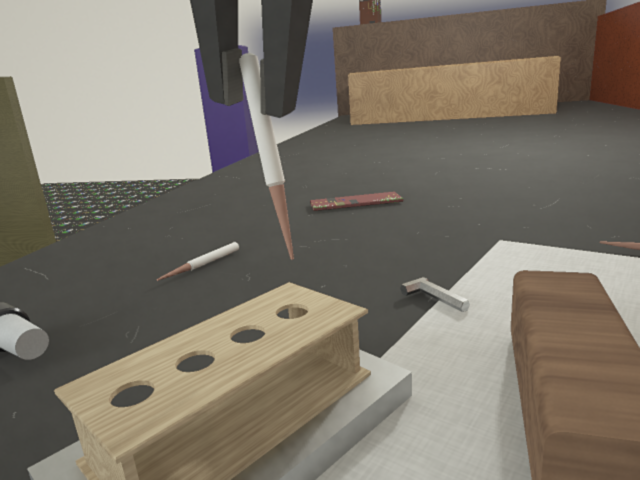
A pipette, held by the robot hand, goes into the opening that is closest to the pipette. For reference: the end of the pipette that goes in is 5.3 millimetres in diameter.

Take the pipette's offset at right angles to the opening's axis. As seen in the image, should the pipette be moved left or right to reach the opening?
Left

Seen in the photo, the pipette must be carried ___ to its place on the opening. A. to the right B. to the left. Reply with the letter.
B

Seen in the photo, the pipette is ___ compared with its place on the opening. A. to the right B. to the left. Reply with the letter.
A

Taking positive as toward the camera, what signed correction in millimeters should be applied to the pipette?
-1.7 mm

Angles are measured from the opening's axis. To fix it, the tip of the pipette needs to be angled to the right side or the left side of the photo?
It needs to be angled to the left side.

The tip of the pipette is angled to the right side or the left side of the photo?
It is angled to the right side.

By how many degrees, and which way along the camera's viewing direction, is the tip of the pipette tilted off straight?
17° toward the camera

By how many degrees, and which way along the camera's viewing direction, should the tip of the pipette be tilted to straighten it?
17° away from the camera
